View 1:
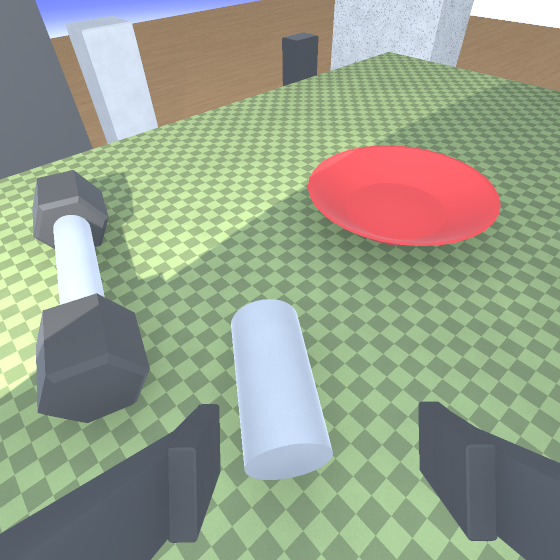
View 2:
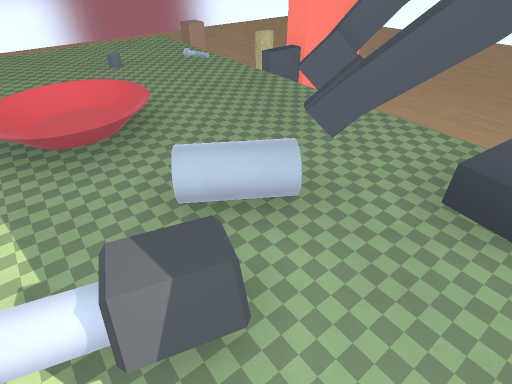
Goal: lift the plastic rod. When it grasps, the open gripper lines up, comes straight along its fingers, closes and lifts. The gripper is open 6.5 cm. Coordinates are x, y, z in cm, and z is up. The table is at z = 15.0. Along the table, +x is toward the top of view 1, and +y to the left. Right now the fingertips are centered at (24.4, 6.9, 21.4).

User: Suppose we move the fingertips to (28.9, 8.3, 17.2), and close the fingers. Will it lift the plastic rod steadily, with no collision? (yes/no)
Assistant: yes
